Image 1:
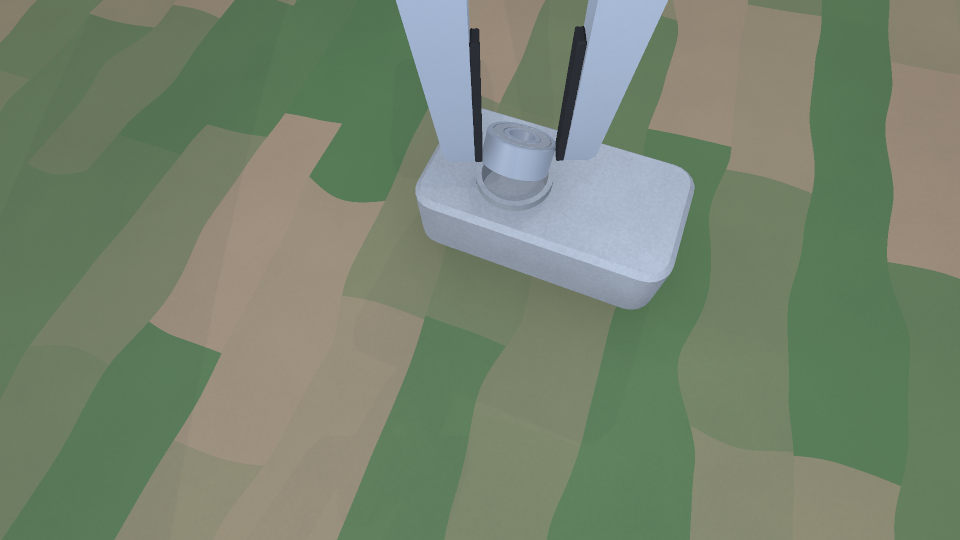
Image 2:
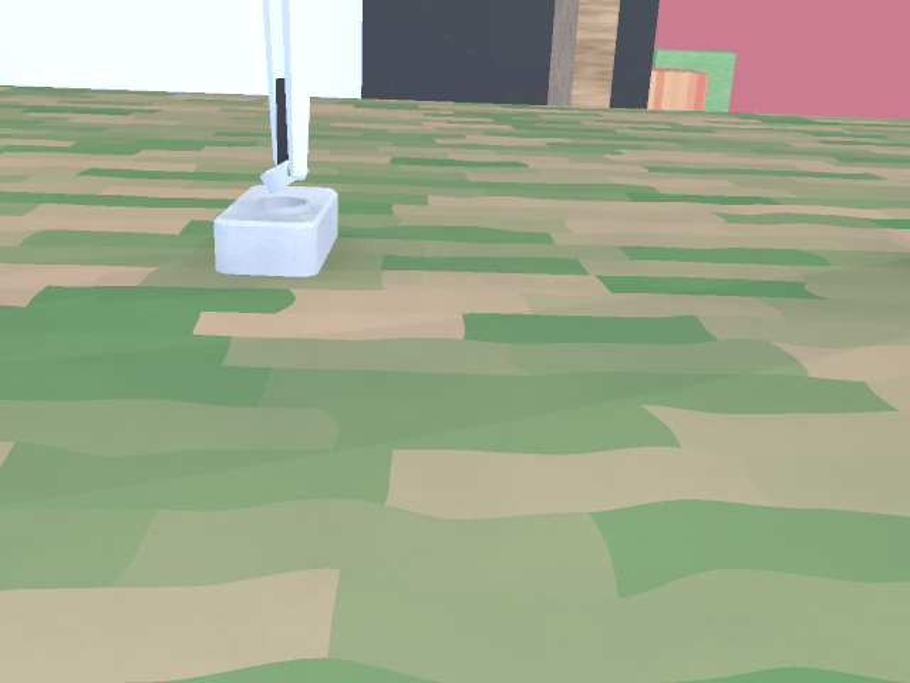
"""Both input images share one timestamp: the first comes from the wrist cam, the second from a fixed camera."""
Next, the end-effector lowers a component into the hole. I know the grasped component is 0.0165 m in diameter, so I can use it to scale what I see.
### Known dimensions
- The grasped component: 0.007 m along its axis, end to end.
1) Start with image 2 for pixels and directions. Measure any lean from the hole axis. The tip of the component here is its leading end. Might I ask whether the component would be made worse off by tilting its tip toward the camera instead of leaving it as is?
Yes
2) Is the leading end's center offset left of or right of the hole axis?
right
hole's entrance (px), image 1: (514, 173)
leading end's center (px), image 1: (514, 164)
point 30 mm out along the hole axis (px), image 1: (521, 80)
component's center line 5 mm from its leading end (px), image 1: (519, 144)
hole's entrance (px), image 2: (282, 201)
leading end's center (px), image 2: (289, 182)
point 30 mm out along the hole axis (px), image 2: (280, 118)
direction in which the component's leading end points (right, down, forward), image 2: [0.48, 0.84, 0.25]
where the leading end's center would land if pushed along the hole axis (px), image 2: (290, 201)
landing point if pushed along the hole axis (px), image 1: (513, 182)
